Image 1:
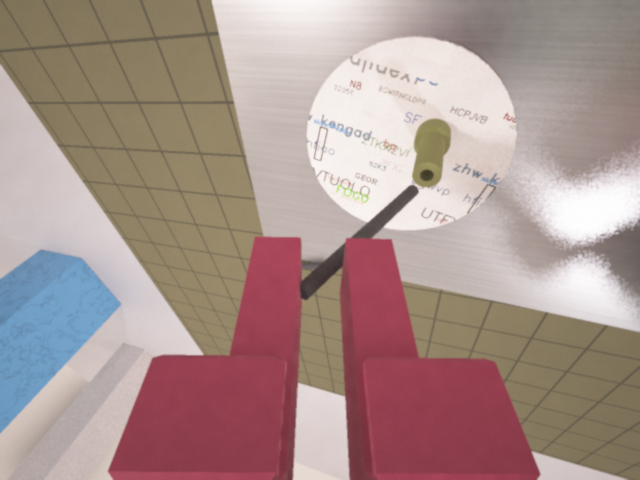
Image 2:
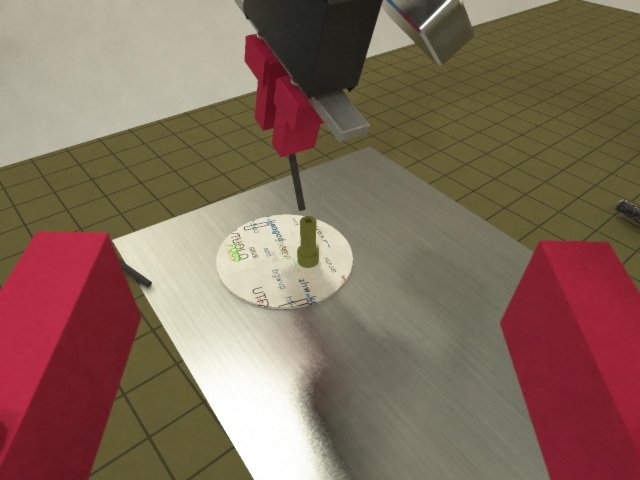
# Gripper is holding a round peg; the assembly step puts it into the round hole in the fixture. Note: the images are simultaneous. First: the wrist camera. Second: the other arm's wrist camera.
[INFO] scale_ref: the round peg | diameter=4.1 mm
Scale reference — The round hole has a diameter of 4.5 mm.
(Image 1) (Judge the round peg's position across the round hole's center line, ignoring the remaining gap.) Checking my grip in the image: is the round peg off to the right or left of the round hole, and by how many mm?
Left, 3 mm
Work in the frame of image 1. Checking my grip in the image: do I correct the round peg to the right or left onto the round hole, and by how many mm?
Right, 3 mm
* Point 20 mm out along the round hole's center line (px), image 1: (421, 210)
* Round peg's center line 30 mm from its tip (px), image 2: (292, 159)
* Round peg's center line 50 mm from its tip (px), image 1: (315, 279)
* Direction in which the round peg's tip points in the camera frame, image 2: [0.16, 0.91, 0.37]
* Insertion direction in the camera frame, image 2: [-0.02, 0.76, 0.65]
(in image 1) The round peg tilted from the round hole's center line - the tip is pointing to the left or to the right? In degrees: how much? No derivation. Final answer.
Right, 21°
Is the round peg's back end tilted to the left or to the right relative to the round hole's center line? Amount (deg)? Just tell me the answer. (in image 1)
Left, 21°
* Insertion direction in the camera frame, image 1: [0.31, -0.65, 0.69]
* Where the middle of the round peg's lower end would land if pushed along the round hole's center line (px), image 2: (302, 219)
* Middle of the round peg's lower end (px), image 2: (302, 209)
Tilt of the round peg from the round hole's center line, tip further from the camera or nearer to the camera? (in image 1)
Further
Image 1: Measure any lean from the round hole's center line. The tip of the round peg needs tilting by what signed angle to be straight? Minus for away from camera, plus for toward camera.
+3°
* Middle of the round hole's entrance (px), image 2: (308, 220)
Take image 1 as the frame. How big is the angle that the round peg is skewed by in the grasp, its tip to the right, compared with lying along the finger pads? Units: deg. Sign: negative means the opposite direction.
39
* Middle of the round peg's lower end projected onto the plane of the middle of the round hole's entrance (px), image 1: (415, 179)
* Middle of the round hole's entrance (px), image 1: (426, 175)
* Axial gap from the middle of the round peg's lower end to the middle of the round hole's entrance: 7 mm
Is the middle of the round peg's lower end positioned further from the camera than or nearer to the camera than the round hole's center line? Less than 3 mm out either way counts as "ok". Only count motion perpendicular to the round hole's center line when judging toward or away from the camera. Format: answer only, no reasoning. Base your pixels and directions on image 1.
ok
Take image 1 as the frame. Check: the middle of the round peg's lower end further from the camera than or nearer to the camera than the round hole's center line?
Further
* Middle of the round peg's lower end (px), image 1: (413, 190)
